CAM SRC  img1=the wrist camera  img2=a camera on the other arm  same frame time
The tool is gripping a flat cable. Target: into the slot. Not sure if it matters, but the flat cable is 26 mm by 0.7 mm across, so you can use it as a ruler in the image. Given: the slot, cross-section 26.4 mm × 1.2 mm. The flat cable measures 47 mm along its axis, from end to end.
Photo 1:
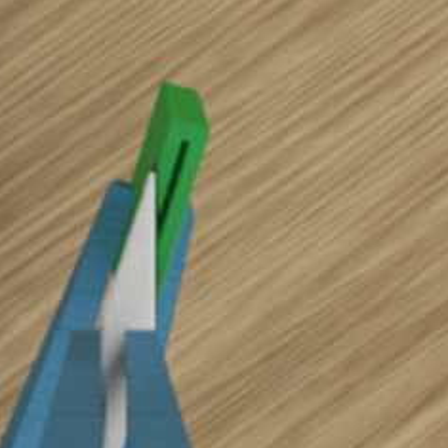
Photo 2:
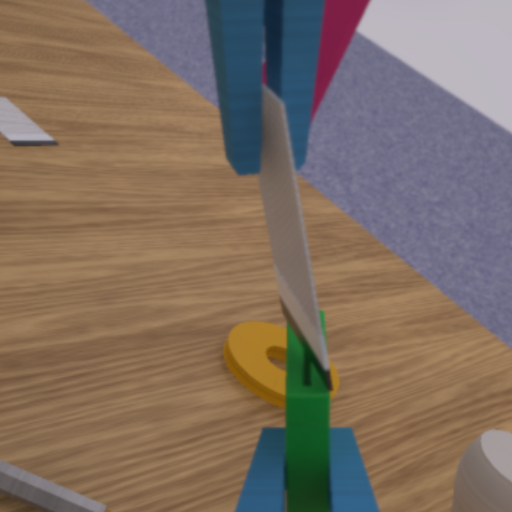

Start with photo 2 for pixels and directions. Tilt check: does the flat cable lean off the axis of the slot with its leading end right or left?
Right
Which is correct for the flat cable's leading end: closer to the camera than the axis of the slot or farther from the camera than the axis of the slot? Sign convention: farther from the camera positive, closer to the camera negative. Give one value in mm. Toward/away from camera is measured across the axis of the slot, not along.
-3.1
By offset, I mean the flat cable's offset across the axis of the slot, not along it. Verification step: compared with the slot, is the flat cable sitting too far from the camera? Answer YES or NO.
NO
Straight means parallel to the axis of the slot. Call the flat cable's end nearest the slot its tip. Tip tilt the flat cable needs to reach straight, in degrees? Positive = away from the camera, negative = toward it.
-8°
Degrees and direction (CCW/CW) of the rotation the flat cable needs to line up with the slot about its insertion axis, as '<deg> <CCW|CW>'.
16 CW
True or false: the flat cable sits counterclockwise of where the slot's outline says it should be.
True.
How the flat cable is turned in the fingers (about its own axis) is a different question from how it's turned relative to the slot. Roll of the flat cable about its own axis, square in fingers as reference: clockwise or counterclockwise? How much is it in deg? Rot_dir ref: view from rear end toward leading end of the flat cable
0°
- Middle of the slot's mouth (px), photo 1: (161, 217)
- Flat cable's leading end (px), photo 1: (155, 238)
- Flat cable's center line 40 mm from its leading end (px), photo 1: (113, 380)
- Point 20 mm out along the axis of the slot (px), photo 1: (169, 268)
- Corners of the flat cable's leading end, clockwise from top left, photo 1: (153, 164), (158, 164), (158, 309), (153, 308)
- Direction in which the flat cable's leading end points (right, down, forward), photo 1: [0.16, -0.28, 0.95]
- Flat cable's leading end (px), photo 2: (306, 349)
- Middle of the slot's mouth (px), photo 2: (306, 347)
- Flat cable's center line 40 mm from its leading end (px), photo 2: (265, 123)
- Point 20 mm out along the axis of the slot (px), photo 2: (306, 235)
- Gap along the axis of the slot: 1.3 mm
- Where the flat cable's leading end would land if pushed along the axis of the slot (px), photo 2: (306, 355)
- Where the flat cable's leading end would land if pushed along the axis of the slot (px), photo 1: (155, 235)
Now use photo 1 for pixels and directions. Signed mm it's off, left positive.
1.4 mm
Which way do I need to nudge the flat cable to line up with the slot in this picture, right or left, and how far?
Right, 1.4 mm
